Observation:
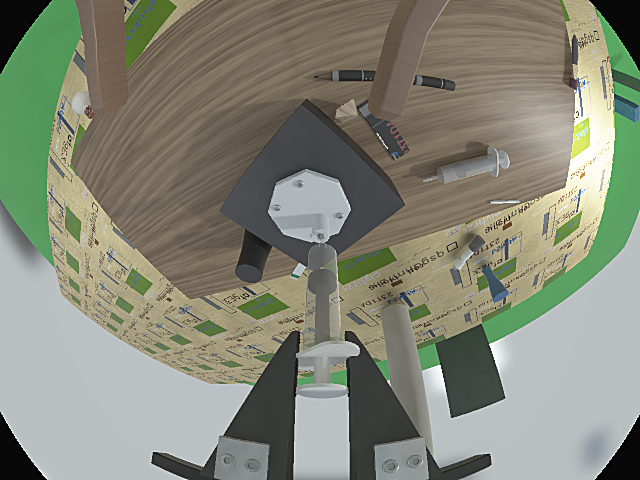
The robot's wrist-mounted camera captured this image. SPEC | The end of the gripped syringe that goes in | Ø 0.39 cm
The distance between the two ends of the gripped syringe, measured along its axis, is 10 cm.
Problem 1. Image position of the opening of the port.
(320, 236)

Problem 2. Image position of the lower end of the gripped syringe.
(322, 235)

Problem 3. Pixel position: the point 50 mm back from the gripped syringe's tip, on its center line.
(322, 293)

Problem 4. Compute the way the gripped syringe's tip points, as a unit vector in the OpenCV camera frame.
[0.01, -0.62, 0.78]

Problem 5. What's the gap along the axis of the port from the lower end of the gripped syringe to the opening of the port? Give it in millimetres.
1.9 mm

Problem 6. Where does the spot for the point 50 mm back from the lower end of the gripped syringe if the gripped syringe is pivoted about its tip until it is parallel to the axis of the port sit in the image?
(322, 297)

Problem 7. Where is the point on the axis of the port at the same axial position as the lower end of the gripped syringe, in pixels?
(320, 238)

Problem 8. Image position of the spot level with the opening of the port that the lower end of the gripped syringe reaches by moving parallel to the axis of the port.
(322, 233)

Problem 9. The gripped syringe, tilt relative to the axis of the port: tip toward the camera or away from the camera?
Away

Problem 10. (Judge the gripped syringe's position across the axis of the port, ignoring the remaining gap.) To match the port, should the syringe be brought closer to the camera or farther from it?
Farther

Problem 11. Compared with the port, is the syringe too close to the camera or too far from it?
Too close
